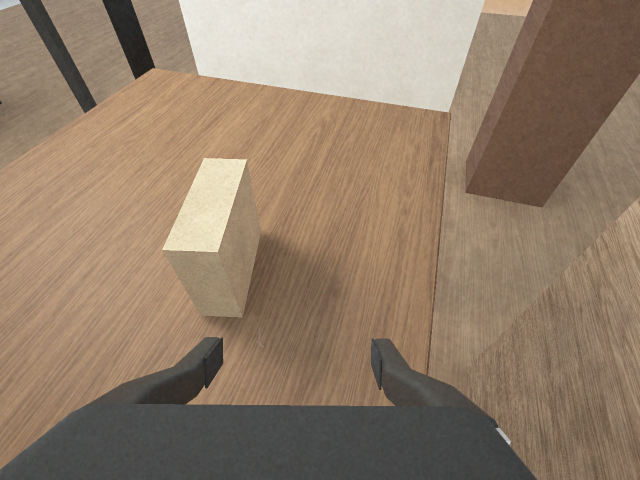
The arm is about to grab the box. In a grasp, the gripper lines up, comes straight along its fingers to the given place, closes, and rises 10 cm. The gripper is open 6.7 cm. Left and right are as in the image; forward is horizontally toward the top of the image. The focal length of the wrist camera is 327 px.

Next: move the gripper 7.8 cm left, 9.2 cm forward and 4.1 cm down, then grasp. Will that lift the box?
Yes.

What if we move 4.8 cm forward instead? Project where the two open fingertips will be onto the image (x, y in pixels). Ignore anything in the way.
[240, 264] and [362, 265]

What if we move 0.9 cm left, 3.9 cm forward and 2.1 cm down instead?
[227, 298] and [343, 299]

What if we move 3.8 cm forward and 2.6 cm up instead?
[226, 249] and [369, 250]

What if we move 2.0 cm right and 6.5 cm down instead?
[279, 392] and [390, 393]

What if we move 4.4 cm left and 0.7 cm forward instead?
[131, 336] and [275, 337]

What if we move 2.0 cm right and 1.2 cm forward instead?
[270, 326] and [410, 327]

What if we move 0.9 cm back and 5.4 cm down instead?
[241, 403] and [360, 404]
